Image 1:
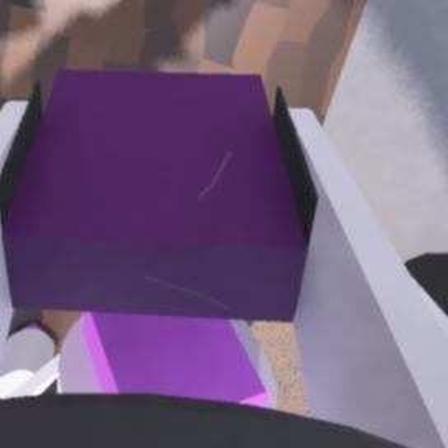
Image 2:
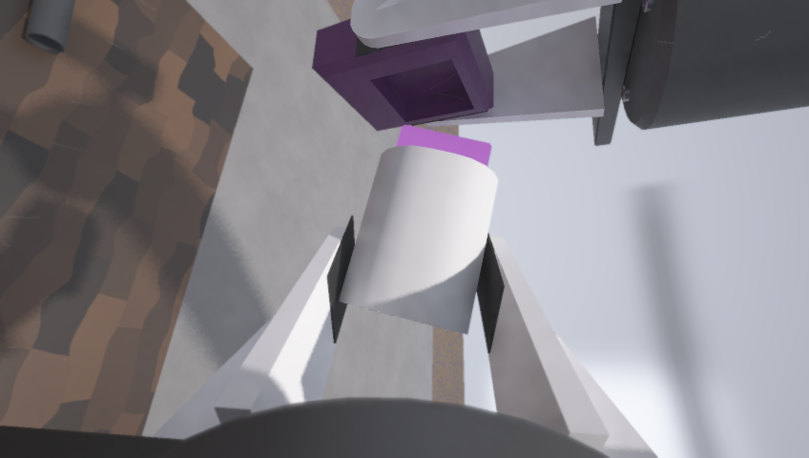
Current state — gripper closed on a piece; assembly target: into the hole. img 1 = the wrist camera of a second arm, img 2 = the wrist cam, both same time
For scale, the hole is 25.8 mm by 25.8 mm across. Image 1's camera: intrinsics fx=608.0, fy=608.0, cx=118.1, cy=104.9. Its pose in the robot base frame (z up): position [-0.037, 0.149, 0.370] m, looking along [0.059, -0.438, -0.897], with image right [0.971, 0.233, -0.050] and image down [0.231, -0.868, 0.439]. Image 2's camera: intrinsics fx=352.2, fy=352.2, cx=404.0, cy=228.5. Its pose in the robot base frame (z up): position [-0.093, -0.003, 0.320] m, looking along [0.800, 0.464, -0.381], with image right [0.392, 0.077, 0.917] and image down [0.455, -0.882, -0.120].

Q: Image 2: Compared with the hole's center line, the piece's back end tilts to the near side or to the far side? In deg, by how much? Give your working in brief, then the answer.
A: If it were straight, the piece would be seen about 65° from end-on
It's seen about 63° from end-on
Its back end leans 65 - 63 = 2° to the near side, so its tip points to the far side
Answer: Near side, 2°
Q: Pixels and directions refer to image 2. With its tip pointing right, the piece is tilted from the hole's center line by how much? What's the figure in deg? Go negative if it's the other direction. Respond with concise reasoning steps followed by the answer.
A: Tip at [442, 153]
50 mm back along its center line: [403, 316]
If it were straight, that would be at [436, 321]
The difference has a component of 33.5 px left
At about 3.66 px/mm, that's 33.5 / 3.66 = 9.2 mm
Its back end leans asin(9.2 / 50) = 11° that way, so its tip points right
Answer: 11
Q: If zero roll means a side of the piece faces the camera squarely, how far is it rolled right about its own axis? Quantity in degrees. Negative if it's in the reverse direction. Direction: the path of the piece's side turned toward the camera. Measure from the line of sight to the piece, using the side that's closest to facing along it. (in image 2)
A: -1
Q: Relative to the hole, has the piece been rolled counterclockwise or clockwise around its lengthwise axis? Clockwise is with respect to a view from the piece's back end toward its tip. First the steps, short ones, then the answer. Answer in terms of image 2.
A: Across its tip, its midline runs from [405, 145] to [481, 162]
Matched to the hole, that would run from [408, 153] to [480, 154]
So it's rolled about 24° clockwise
Answer: Clockwise
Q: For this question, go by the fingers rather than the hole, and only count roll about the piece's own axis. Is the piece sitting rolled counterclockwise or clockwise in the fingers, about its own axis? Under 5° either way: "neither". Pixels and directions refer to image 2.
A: neither
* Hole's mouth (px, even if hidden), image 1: [164, 237]
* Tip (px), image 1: [173, 347]
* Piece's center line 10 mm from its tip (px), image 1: [166, 374]
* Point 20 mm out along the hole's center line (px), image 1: [161, 318]
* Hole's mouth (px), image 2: [425, 95]
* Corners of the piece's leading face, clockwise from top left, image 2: [404, 124], [489, 143], [474, 177], [405, 162]
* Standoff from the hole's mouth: 20.2 mm
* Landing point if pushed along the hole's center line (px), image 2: [445, 95]
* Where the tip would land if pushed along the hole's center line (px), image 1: [178, 264]
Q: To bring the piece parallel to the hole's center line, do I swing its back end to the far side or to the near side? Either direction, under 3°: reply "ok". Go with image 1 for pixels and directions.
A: Near side
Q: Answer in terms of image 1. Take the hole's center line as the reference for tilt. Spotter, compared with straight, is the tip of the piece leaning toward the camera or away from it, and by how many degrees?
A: Toward the camera, 9°
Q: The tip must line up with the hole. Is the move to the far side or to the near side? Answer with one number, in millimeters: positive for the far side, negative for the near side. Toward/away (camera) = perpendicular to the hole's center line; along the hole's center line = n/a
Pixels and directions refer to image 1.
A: 5.9
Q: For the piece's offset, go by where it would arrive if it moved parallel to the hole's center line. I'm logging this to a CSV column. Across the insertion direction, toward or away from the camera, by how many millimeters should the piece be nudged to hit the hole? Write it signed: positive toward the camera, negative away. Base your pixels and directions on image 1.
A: -5.9
